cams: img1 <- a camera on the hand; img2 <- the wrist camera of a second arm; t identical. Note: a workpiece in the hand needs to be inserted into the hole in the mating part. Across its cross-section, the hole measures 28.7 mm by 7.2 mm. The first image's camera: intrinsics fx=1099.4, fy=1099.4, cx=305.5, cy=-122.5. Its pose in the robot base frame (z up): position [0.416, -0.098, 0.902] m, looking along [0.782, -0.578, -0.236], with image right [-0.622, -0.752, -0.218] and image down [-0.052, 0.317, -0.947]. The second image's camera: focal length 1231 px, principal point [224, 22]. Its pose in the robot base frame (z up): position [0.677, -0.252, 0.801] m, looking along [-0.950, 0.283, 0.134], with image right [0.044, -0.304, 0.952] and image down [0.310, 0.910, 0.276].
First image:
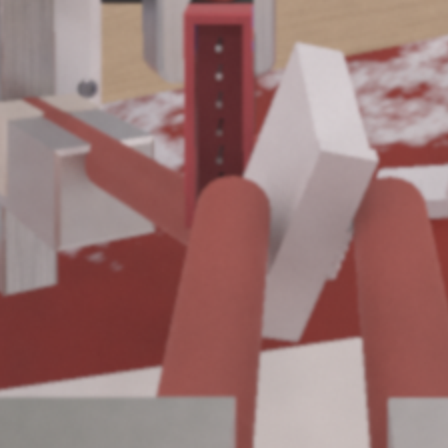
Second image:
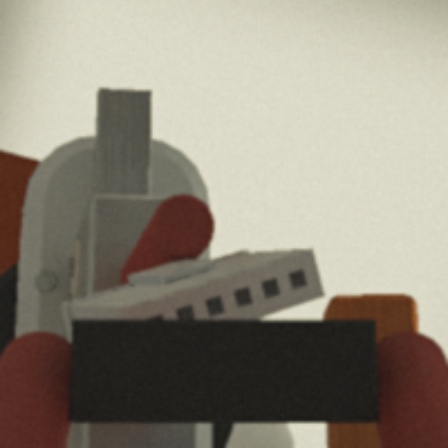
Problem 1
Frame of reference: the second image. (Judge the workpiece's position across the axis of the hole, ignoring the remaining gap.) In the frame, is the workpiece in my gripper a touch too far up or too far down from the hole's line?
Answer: up
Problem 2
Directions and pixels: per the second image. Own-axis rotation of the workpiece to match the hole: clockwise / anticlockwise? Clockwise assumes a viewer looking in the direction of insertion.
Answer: anticlockwise
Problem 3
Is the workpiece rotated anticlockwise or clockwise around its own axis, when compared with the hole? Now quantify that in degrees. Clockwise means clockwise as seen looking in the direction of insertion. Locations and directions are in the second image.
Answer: clockwise, 17 deg
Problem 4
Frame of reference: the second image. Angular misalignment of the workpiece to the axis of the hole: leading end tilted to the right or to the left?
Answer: right
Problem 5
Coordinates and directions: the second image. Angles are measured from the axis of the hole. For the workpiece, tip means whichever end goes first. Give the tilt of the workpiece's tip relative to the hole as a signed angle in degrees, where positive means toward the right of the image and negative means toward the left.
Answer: +25°
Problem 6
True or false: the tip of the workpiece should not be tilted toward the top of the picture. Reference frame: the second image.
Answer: False
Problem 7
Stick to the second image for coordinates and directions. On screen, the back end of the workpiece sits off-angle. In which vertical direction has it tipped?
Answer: Up
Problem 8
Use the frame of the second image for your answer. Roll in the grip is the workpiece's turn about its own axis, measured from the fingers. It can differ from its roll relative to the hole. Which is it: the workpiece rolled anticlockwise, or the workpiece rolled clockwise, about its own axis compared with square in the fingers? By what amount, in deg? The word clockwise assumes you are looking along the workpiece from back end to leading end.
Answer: clockwise, 19 deg
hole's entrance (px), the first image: [218, 121]
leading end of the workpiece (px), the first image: [286, 127]
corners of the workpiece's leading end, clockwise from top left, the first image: [295, 40], [341, 50], [277, 207], [234, 199]
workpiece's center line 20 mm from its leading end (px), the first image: [305, 229]
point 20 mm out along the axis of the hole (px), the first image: [212, 157]
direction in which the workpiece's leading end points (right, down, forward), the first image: [-0.13, -0.43, 0.89]
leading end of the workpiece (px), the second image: [229, 301]
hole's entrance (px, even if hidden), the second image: [223, 378]
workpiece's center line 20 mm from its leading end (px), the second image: [170, 300]
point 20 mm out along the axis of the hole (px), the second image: [223, 383]
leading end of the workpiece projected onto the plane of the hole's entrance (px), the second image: [229, 296]
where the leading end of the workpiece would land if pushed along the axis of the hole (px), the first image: [285, 115]
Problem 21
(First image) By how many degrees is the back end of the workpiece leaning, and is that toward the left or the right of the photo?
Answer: 5°, toward the right.
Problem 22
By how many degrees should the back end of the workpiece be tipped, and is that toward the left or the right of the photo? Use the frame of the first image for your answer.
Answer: 5°, toward the left.
